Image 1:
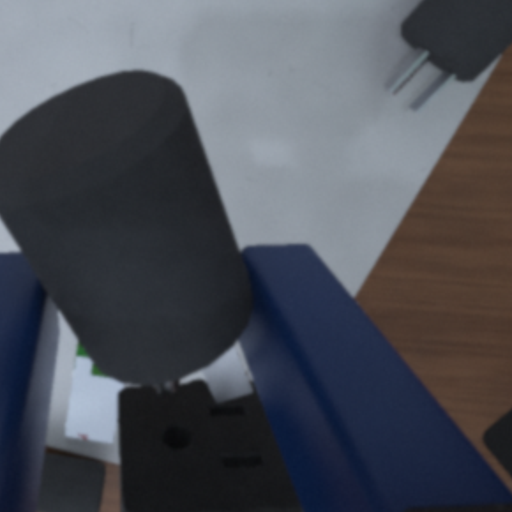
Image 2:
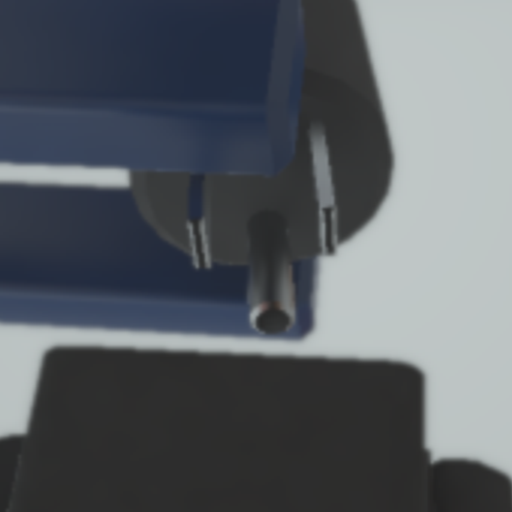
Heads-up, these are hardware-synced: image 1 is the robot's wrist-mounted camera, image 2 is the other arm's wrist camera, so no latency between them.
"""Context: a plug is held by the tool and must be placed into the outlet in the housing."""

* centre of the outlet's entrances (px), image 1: (208, 434)
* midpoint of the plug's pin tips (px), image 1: (198, 375)
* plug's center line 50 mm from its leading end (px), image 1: (83, 136)
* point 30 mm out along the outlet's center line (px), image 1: (217, 300)
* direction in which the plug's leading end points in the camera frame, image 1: [0.37, 0.76, 0.53]
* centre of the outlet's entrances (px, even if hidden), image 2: (253, 410)
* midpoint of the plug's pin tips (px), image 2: (268, 279)
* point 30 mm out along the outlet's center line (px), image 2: (279, 136)
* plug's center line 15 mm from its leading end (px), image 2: (263, 189)
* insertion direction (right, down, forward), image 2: [-0.07, 0.84, -0.55]
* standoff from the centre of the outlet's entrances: 14 mm
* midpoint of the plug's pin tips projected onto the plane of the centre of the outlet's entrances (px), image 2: (255, 419)
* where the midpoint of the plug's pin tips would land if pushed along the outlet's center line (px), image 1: (195, 435)
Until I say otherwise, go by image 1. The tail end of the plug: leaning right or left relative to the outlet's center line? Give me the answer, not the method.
left
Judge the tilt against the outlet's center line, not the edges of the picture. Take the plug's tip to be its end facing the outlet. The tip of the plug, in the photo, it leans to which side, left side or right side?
right
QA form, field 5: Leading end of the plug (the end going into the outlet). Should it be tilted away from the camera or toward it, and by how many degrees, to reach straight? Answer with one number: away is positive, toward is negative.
-13.6°
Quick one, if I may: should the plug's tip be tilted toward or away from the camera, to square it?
Toward
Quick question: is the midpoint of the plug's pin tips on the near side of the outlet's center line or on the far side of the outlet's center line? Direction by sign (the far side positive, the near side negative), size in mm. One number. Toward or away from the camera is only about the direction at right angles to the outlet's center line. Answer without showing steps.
-1
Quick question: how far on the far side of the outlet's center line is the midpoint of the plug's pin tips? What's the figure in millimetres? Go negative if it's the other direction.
-1
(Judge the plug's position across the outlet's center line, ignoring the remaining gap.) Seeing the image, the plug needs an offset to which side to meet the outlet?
The right
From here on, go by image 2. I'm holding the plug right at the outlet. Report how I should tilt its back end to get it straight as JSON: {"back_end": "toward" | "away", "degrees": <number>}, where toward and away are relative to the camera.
{"back_end": "toward", "degrees": 22.5}
